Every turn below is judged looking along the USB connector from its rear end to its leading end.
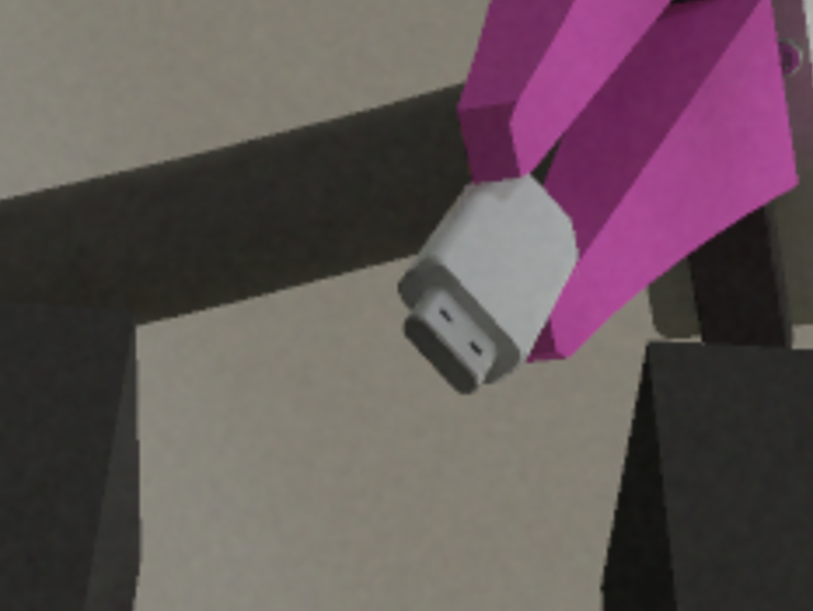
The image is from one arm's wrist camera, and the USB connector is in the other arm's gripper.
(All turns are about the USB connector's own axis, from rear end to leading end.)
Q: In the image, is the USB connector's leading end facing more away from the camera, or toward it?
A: Toward
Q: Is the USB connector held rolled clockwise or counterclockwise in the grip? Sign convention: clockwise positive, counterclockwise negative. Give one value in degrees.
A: +31
